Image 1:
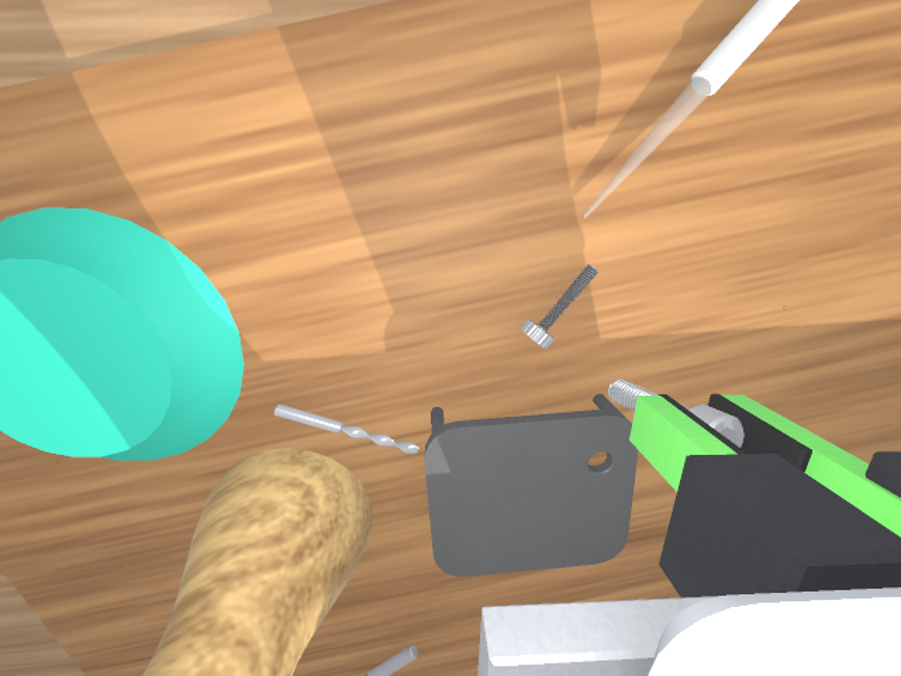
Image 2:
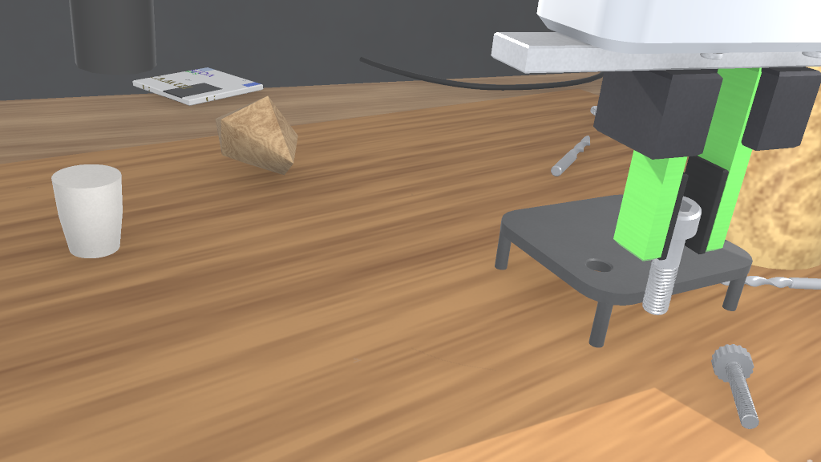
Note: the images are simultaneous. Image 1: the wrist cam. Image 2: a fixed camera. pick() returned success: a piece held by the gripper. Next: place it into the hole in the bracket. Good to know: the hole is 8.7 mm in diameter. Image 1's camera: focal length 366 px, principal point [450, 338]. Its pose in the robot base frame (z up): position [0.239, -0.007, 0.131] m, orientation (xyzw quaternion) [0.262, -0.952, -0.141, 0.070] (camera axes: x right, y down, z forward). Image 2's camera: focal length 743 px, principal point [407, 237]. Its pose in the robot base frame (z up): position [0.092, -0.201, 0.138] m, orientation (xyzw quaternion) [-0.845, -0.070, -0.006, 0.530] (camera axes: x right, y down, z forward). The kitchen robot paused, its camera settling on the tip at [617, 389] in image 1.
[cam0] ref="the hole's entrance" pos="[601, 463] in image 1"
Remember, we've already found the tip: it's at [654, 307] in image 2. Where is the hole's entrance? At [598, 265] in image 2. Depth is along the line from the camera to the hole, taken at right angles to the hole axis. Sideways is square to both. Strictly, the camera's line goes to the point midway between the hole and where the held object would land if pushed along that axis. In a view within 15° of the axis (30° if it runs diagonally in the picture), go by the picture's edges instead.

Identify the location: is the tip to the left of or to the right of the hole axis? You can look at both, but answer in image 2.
right

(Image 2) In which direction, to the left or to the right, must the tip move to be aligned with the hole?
left

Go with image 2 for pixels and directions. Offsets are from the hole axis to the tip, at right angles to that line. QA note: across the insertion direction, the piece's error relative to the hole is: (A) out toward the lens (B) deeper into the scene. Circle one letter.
A

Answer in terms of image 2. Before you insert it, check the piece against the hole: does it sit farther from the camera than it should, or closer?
Closer

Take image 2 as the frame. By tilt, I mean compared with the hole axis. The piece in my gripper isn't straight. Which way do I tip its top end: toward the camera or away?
Away from the camera.

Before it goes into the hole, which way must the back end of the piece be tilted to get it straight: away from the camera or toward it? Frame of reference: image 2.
The back end must be tilted 11.8° away from the camera.
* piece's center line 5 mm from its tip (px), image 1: [628, 394]
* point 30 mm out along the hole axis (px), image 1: [648, 529]
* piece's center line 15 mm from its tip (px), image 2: [663, 270]
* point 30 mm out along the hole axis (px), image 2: [616, 185]
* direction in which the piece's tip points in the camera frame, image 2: [0.02, 0.80, 0.60]
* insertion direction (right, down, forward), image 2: [-0.08, 0.89, 0.44]
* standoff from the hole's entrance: 1 mm
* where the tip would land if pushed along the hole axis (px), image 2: [654, 309]
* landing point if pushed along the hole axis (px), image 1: [616, 388]

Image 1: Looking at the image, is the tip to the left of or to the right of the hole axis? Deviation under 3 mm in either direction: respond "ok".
right

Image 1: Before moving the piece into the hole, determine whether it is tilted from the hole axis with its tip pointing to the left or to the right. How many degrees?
11.9° left
